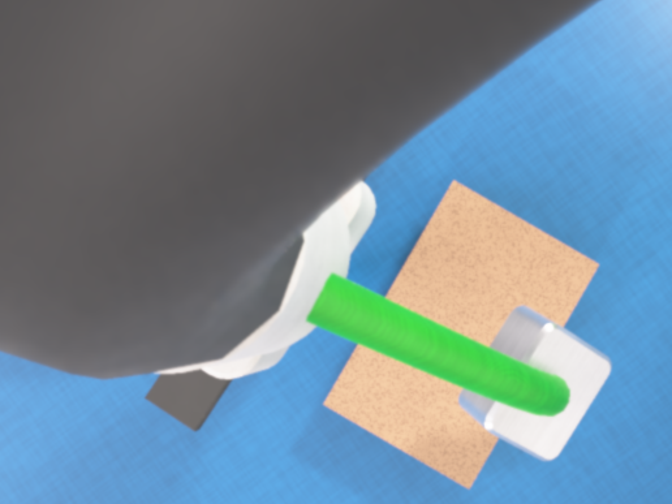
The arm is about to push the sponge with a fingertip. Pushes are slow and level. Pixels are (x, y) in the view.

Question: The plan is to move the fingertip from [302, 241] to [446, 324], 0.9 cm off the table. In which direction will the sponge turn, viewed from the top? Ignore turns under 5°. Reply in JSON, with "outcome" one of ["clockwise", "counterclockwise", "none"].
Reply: {"outcome": "none"}
